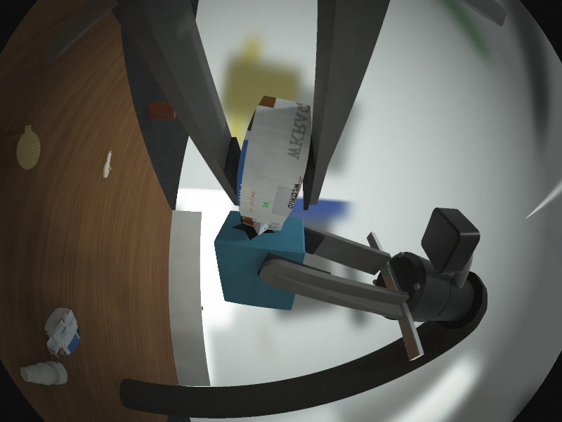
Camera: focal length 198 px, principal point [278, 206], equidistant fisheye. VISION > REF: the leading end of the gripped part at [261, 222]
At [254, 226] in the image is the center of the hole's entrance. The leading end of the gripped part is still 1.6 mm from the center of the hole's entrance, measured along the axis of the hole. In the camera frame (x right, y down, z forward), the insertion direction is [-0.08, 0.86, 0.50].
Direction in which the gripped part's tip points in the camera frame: [-0.21, 0.84, 0.50]
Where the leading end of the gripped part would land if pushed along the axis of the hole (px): [261, 225]
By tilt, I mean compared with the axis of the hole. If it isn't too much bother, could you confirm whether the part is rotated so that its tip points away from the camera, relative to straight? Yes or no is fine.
Yes
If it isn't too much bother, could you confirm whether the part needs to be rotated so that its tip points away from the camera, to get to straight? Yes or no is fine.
No
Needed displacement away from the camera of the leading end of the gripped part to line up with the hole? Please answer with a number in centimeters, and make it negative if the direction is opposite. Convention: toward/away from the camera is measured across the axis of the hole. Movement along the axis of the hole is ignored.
-0.12
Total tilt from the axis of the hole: 7°
